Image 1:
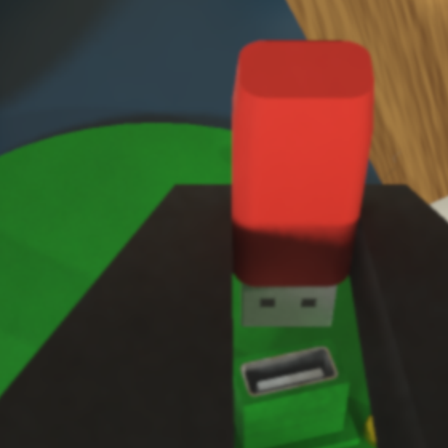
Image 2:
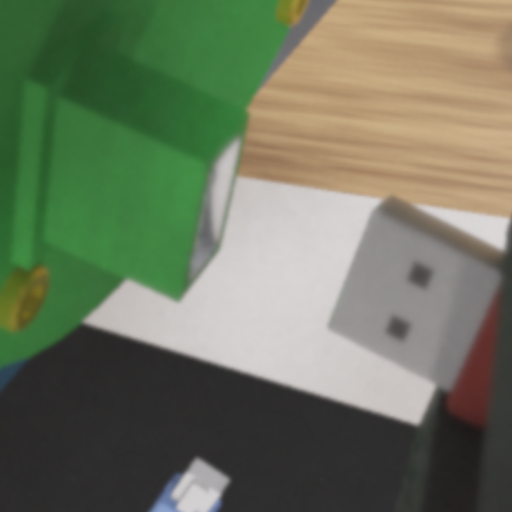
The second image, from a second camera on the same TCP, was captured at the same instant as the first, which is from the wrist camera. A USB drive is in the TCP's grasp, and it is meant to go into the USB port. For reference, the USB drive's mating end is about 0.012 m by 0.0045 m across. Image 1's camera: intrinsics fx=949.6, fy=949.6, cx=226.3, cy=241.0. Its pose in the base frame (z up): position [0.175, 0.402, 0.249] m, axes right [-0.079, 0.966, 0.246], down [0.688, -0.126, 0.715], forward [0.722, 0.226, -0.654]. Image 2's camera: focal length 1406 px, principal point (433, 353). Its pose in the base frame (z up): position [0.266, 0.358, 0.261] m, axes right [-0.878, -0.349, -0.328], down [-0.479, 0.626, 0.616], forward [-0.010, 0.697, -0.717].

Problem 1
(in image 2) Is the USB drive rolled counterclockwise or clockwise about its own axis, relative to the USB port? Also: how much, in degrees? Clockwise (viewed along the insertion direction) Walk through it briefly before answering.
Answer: Across its tip, its midline runs from (334, 319) to (381, 200)
Matched to the USB port, that would run from (341, 311) to (374, 208)
So it's rolled about 14° clockwise
=> Clockwise, 14°
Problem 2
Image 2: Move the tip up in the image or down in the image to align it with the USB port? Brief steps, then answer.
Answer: Tip at (357, 261), USB port at (214, 210)
Gap along the axis ≈ 12.8 mm
Pushed straight in, it lands at (219, 198)
Its miss has a component of 12.8 px up in the image
Scale that way ≈ 11.95 px/mm
Offset = 12.8 / 11.95 = 1.1 mm
=> Down
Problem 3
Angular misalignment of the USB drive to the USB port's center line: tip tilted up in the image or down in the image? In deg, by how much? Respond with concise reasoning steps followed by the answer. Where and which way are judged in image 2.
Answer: Tip at (357, 261)
10 mm back along its center line: (463, 315)
If it were straight, that would be at (466, 311)
The difference has a component of 4.8 px down in the image
At about 12.1 px/mm, that's 4.8 / 12.1 = 0.4 mm
Its back end leans asin(0.4 / 10) = 2° that way, so its tip points up in the image
=> Up, 2°
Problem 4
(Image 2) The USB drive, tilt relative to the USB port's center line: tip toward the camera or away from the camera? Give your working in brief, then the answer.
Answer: If it were straight, the USB drive would be seen about 82° from end-on
It's seen about 80° from end-on
Its back end leans 82 - 80 = 2° toward the camera, so its tip points away from the camera
=> Away
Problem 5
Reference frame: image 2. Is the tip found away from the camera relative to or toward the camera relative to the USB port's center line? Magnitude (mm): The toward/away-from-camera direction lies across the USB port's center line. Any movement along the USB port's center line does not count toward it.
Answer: Away, 0.1 mm
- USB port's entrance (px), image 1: (288, 371)
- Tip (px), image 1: (285, 313)
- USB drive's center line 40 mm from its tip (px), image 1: (304, 90)
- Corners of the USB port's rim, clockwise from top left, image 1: (241, 366), (325, 347), (336, 376), (251, 395)
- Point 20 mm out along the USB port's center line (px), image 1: (294, 282)
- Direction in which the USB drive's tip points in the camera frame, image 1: [0.00, 0.63, 0.78]
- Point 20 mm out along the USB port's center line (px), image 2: (430, 309)
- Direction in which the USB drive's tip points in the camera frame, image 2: [-0.89, -0.45, 0.10]
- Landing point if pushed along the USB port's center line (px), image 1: (282, 367)
